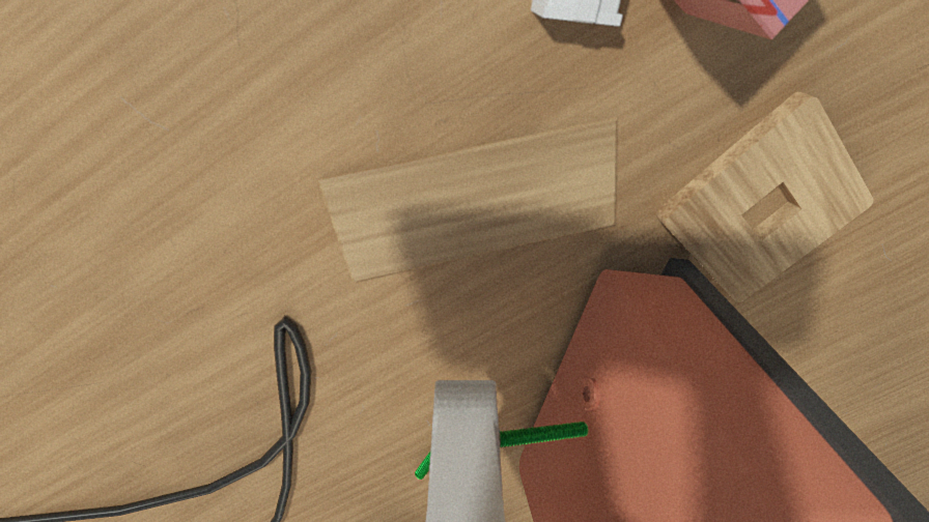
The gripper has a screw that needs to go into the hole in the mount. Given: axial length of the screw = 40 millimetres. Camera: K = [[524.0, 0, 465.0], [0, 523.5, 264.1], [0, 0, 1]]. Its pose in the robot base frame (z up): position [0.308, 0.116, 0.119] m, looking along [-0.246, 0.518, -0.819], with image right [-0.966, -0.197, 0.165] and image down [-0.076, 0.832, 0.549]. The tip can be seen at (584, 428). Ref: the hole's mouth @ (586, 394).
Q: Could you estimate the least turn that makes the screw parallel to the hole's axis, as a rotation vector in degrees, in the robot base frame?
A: [0, 10, 2]
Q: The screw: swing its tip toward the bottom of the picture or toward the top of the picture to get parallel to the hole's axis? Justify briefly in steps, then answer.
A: Tip at (584, 428)
20 mm back along its center line: (519, 436)
If it were straight, that would be at (514, 427)
The difference has a component of 9.0 px toward the bottom of the picture
At about 4.09 px/mm, that's 9.0 / 4.09 = 2.2 mm
Its back end leans asin(2.2 / 20) = 6° that way, so its tip points toward the top of the picture
Answer: down
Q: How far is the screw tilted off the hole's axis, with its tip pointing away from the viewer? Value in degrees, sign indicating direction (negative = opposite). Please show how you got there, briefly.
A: If it were straight, the screw would be seen about 62° from end-on
It's seen about 54° from end-on
Its back end leans 62 - 54 = 8° toward the viewer, so its tip points away from the viewer
Answer: 8
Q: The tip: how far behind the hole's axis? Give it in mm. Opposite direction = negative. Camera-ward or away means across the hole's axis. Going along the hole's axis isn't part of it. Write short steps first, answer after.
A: Tip at (584, 428), hole at (586, 394)
Gap along the axis ≈ 2.1 mm
Pushed straight in, it lands at (591, 428)
Its miss has a component of 3.3 px toward the viewer
Scale that way ≈ 1.81 px/mm
Offset = 3.3 / 1.81 = 1.8 mm
Answer: -1.8
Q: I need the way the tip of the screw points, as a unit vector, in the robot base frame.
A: [-0.98, 0.06, -0.17]
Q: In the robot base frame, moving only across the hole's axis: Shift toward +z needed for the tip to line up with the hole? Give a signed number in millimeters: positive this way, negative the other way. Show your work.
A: Move toward the bottom of the picture ≈ -9.2 mm, along [0.02, 0.67, 0.74]
Move away from the viewer ≈ 1.8 mm, along [0.02, 0.74, -0.67]
z: -9.2 × 0.74 + 1.8 × -0.67 = -8.0 mm
Answer: -8.0
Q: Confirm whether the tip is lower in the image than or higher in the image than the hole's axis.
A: lower
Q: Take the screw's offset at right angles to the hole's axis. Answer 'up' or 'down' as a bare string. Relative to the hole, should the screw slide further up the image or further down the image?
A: up
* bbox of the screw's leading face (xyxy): [579, 421, 588, 436]
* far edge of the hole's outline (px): (582, 394)
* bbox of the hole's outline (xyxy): [582, 386, 590, 402]
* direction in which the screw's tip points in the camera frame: [0.91, 0.03, 0.41]
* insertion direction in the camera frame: [0.96, 0.10, 0.26]
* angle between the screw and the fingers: 71°
